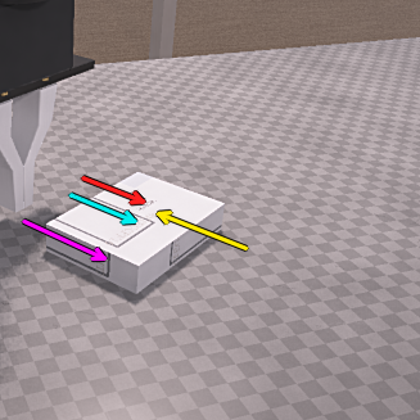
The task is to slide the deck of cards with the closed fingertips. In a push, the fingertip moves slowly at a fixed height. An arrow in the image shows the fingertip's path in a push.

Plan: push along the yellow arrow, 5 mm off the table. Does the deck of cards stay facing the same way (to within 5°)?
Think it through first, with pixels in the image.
The push goes from [246, 248] to [158, 213].
In the image, it goes mostly left.
The center of mass is at [137, 226]. Projected to the push's height, it's at [136, 232].
The push's line passes above the center of mass.
Pushing left, above the center of mass, turns it counterclockwise.
Answer: No.
